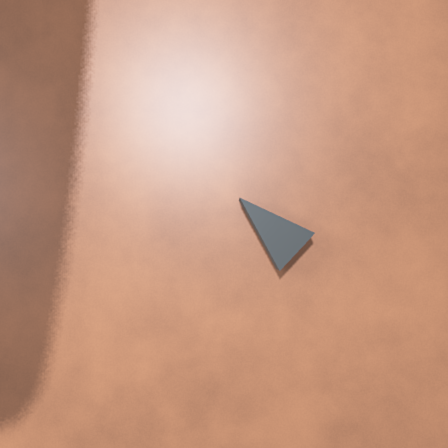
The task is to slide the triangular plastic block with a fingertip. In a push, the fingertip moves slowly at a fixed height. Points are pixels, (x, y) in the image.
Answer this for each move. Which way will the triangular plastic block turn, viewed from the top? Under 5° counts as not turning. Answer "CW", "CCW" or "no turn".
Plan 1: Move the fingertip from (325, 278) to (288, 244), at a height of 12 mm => no turn
